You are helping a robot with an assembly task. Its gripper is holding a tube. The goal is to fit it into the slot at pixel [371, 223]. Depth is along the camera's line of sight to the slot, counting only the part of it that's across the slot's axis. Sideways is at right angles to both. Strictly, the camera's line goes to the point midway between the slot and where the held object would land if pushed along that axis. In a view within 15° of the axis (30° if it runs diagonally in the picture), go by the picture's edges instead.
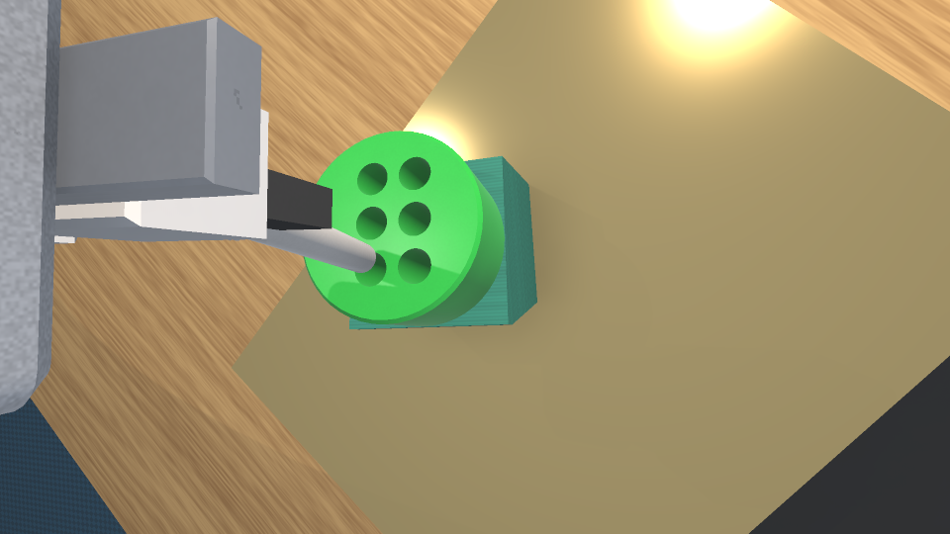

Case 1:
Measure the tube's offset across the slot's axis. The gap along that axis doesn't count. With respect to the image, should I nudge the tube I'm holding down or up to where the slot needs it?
up
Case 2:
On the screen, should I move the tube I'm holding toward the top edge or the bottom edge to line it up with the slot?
top
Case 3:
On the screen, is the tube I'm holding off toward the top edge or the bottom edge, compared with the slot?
bottom
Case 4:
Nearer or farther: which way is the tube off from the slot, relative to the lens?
Nearer
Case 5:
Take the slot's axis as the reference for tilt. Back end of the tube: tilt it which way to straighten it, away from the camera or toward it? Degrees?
Away from the camera, 5°
